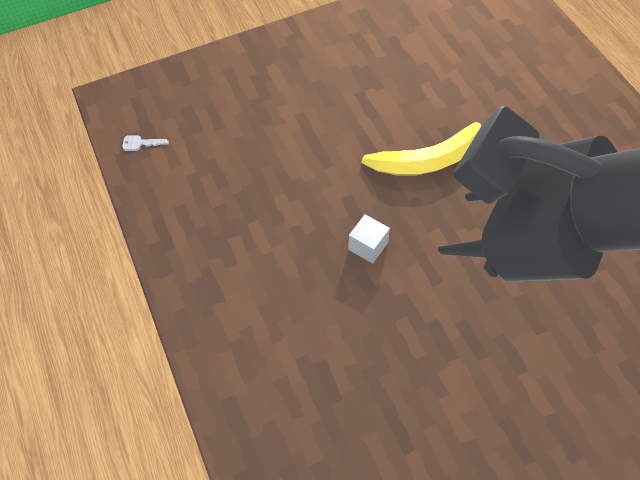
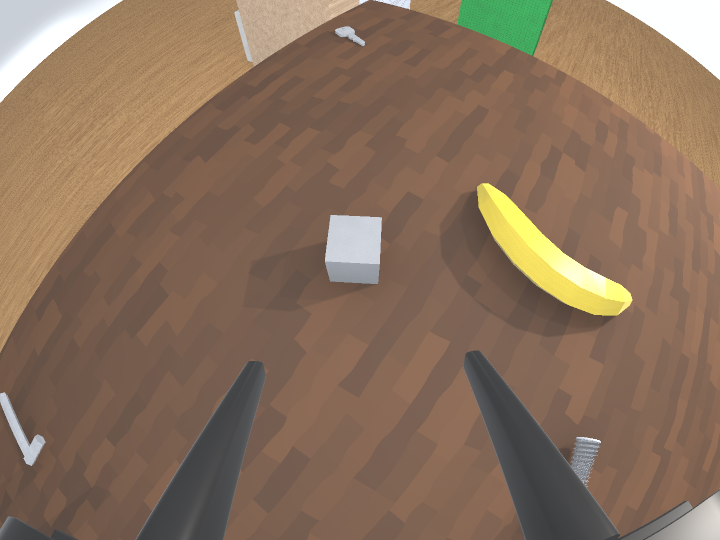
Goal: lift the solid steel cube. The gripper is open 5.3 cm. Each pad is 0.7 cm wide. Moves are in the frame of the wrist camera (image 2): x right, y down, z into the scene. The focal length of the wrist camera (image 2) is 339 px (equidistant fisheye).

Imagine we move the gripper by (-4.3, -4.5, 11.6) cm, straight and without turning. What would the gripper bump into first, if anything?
The solid steel cube

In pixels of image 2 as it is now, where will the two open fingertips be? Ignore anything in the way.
(249, 239) and (334, 234)

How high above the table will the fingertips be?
0.5 cm

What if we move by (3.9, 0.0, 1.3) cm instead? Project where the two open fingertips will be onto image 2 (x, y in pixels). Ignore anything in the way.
(405, 358) and (559, 341)

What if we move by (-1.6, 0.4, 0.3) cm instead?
(217, 375) and (404, 373)

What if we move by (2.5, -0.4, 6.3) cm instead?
(358, 320) and (474, 313)

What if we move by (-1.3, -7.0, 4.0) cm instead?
(261, 159) and (396, 151)

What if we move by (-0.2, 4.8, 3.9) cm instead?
(292, 451) and (422, 446)

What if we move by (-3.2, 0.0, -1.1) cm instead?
(142, 370) and (342, 376)

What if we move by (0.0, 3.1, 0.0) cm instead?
(272, 466) and (455, 459)
